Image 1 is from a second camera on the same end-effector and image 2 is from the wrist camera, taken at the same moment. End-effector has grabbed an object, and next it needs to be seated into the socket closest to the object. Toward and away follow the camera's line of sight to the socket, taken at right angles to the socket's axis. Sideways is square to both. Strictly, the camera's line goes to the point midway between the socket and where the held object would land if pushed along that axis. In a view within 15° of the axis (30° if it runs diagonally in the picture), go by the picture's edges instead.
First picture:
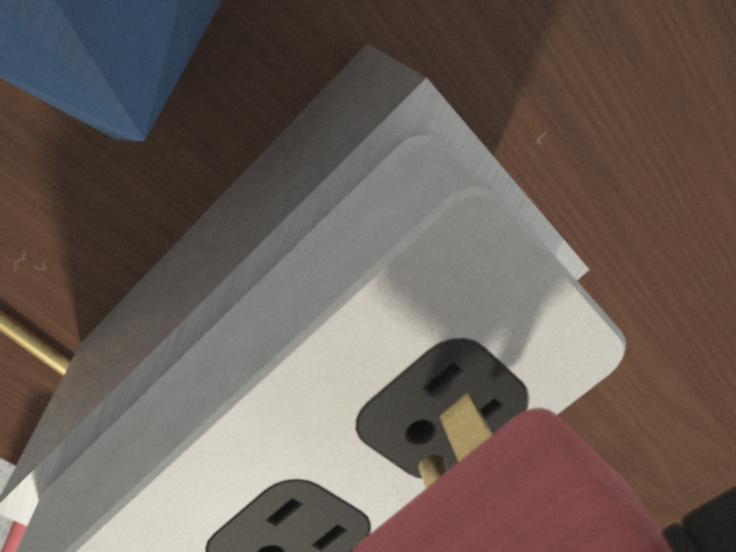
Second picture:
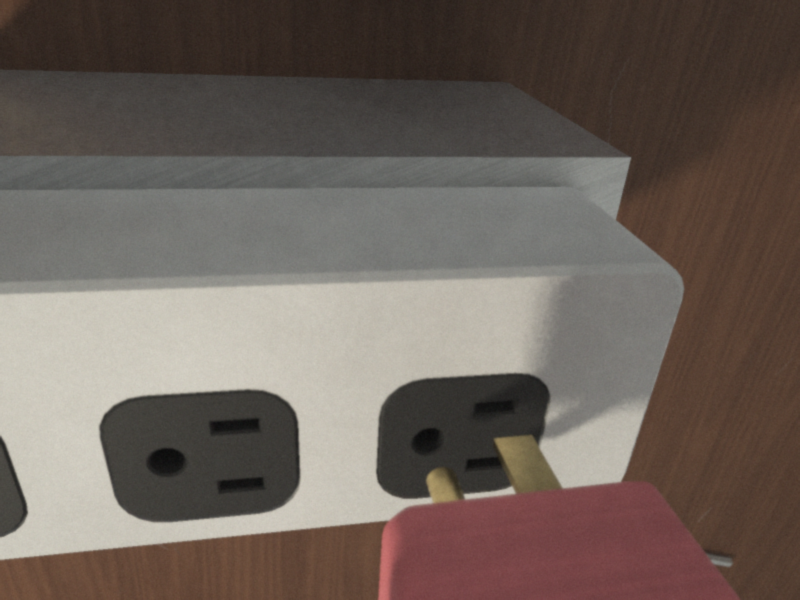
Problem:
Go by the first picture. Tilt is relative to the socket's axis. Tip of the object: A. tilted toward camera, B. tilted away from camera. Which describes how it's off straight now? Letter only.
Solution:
B
